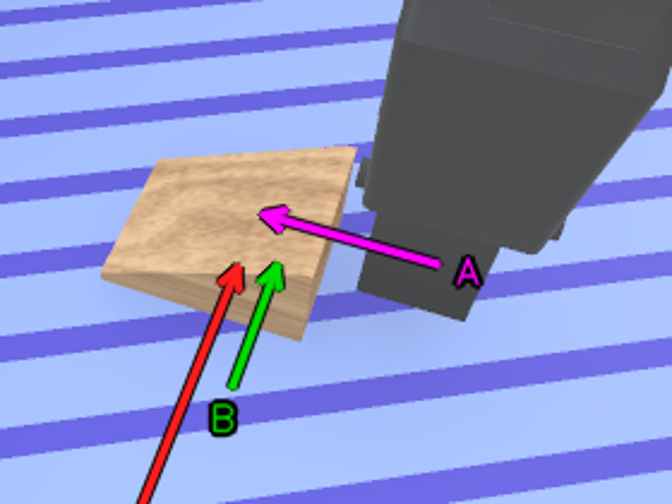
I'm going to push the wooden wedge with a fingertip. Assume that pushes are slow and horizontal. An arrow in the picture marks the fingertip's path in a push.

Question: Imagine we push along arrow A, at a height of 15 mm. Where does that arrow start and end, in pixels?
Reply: From (437, 264) to (264, 214)

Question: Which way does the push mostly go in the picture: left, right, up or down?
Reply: left

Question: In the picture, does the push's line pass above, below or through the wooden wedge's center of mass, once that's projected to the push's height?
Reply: Through it

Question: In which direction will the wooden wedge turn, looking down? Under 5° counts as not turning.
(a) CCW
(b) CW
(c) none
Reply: c
